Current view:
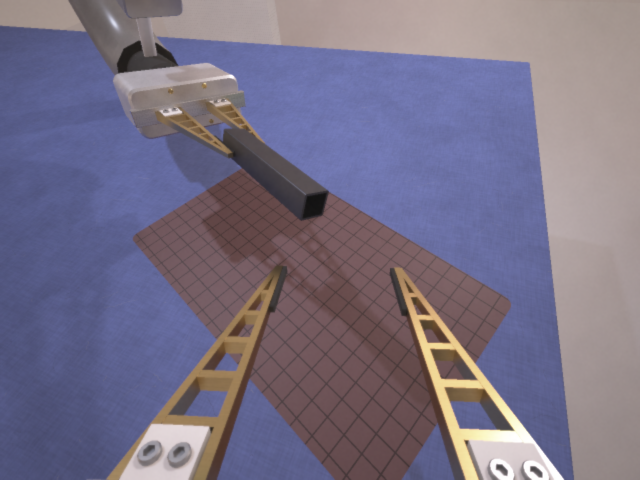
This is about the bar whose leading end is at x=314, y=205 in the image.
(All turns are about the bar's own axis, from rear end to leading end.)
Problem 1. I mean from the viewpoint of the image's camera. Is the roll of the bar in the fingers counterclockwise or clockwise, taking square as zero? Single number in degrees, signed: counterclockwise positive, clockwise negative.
-12
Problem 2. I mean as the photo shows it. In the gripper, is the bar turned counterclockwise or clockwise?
clockwise
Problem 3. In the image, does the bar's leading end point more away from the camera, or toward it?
toward
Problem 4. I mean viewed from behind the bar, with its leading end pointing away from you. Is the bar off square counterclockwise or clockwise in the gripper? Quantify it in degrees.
counterclockwise, 12°
